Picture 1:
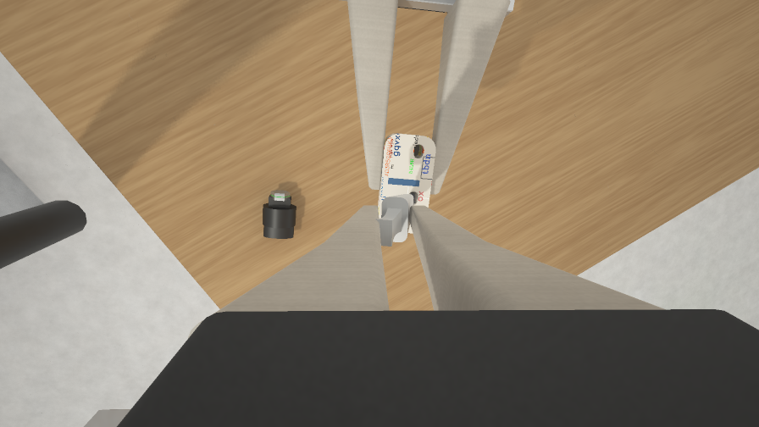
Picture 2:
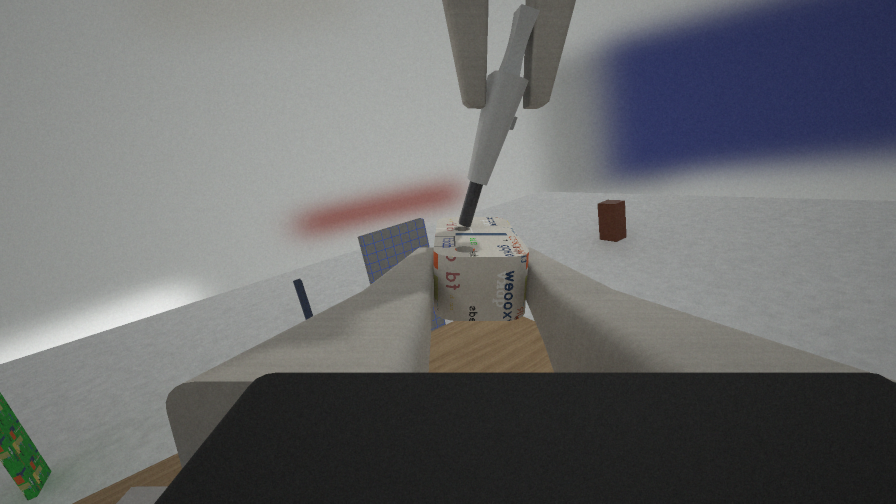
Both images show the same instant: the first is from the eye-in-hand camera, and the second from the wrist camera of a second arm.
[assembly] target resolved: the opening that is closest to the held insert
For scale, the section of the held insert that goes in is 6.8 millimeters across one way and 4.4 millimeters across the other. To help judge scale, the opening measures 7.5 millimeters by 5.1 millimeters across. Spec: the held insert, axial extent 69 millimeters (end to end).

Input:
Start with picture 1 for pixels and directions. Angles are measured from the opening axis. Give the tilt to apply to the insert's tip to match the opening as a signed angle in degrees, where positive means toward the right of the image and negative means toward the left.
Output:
-15°
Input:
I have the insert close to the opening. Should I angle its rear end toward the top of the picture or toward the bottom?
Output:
Bottom
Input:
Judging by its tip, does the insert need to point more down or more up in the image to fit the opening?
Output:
up
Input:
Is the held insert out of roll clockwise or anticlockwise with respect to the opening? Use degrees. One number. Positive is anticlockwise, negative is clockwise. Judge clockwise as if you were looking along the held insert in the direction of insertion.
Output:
+4
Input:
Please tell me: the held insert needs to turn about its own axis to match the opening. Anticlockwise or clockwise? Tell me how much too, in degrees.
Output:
4 degrees clockwise
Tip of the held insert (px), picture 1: (411, 198)
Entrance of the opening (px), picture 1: (413, 198)
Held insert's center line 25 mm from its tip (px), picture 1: (404, 207)
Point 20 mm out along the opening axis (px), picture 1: (418, 206)
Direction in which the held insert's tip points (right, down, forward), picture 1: [0.24, -0.22, 0.95]
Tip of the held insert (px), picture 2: (464, 224)
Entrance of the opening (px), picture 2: (461, 228)
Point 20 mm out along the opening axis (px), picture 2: (462, 172)
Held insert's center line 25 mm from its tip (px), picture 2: (484, 155)
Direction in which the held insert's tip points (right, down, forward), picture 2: [-0.26, 0.92, 0.30]
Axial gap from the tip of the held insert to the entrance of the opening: 1.5 mm
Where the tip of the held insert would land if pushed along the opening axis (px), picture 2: (464, 228)
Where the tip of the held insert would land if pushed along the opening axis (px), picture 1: (411, 198)
